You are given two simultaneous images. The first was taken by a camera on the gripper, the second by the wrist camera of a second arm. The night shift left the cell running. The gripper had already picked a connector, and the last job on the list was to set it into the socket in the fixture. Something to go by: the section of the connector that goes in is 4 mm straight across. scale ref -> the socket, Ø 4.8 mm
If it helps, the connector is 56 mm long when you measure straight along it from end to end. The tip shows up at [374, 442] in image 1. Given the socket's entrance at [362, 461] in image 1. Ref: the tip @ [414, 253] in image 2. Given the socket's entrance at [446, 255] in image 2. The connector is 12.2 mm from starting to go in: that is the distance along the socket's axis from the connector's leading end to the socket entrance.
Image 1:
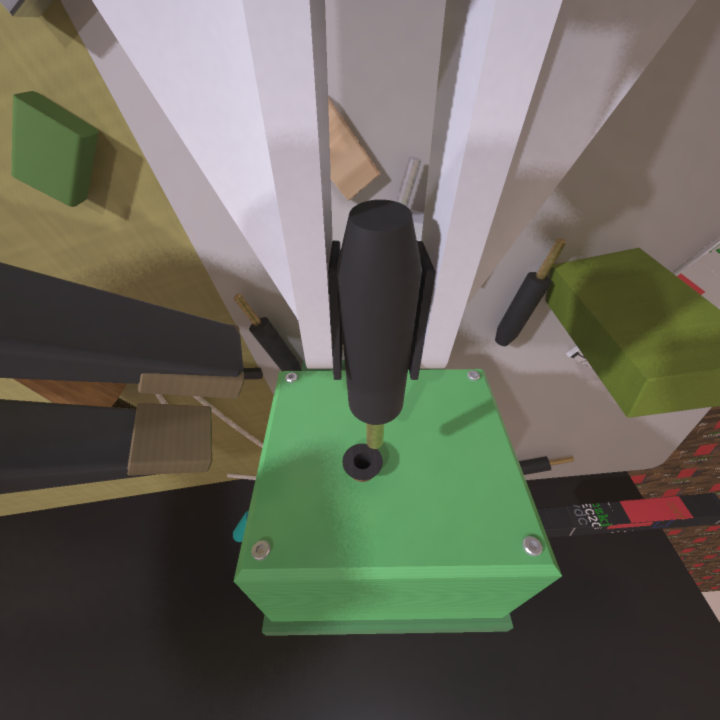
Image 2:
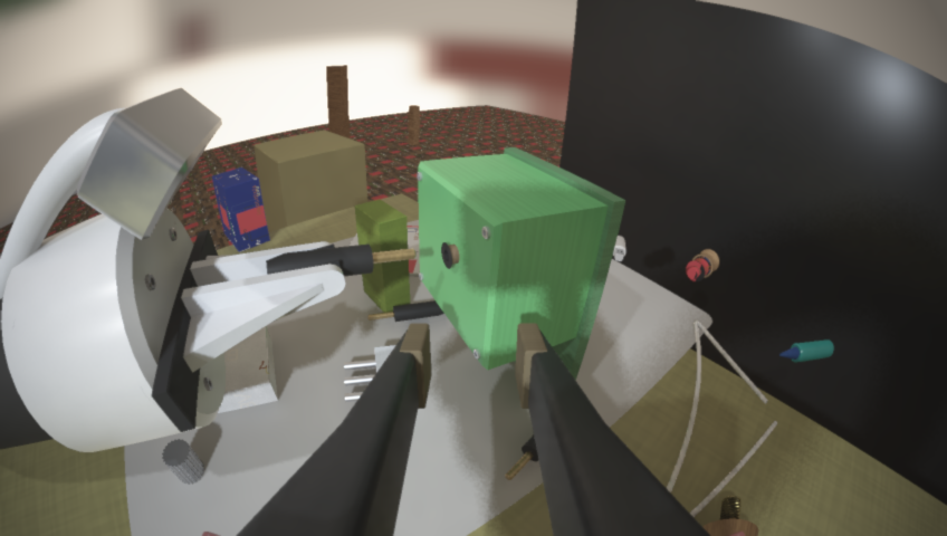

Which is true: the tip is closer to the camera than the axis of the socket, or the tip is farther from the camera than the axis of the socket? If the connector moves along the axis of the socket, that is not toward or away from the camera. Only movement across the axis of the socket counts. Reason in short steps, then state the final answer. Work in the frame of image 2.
Image 2: tip at [414, 253], socket at [446, 255]
Image 1: tip at [374, 442], socket at [362, 461]
Let g be the gap along the axis, d the offset away from image 2's camera, and s the offset downward in image 2
s ≈ -3.2 mm
In image 2 it looks 11.9 mm out along the axis: 0.93 g + 0.36 d = 11.9
In image 1 it looks 2.9 mm across the axis (right is positive): 0.84 d - 0.54 s = 2.9
Solving: g = 12.3 mm, d = 1.4 mm
Answer: farther
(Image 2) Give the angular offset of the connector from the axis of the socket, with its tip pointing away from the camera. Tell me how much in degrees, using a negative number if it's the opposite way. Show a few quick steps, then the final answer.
If it were straight, the connector would be seen about 74° from end-on
It's seen about 69° from end-on
Its tail end leans 74 - 69 = 5° closer to the camera, so its tip points farther from the camera
Answer: 5
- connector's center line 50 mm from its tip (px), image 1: [379, 259]
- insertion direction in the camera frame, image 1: [0.00, 0.72, 0.69]
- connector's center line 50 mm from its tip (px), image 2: [283, 268]
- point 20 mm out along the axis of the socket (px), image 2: [397, 265]
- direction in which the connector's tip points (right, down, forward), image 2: [0.87, -0.12, 0.49]
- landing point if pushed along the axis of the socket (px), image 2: [443, 247]
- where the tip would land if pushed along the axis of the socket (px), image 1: [373, 468]
